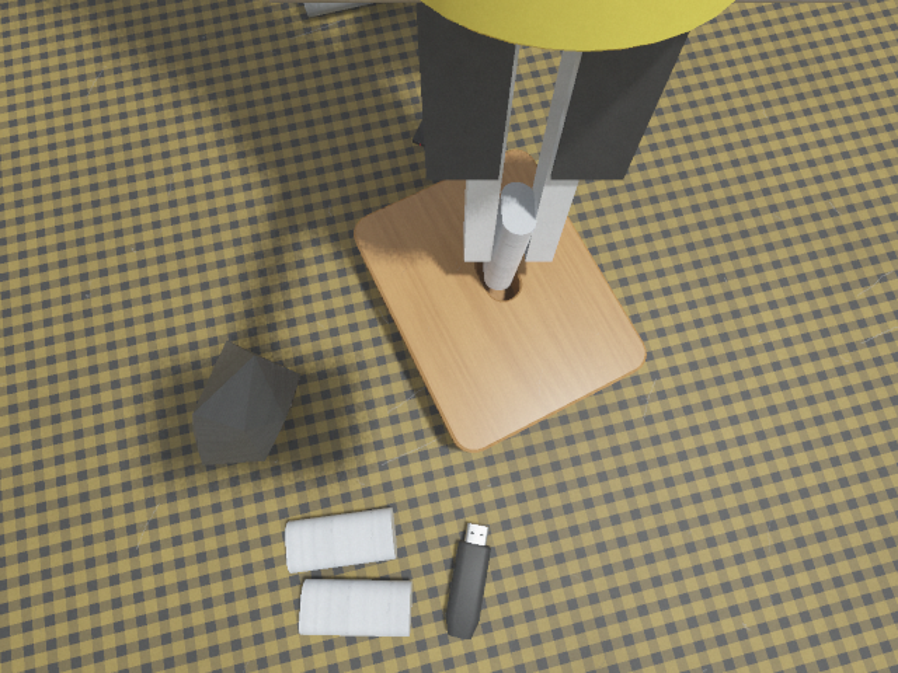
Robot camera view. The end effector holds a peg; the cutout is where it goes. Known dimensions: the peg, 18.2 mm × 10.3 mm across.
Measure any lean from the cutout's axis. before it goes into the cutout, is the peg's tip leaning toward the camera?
yes
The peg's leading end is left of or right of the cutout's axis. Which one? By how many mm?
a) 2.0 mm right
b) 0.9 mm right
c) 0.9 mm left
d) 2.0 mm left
c
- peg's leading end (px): (497, 267)
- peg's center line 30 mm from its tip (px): (513, 223)
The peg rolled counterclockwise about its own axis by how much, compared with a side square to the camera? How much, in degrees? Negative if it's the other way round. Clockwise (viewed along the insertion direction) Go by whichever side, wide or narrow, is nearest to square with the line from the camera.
19.5
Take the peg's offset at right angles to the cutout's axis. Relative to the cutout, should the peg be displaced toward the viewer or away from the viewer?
Toward the viewer
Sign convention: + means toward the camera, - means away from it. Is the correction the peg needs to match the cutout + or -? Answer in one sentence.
The correction is +.
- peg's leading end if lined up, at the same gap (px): (499, 271)
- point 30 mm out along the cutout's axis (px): (506, 243)
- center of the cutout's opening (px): (498, 274)
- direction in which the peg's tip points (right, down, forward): [-0.08, 0.34, 0.94]
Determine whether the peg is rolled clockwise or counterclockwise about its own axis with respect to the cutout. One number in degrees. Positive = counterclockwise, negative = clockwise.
-26.7
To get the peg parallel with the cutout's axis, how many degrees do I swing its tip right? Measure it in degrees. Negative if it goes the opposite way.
2.4
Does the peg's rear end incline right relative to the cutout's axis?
yes
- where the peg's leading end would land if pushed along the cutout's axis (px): (496, 271)
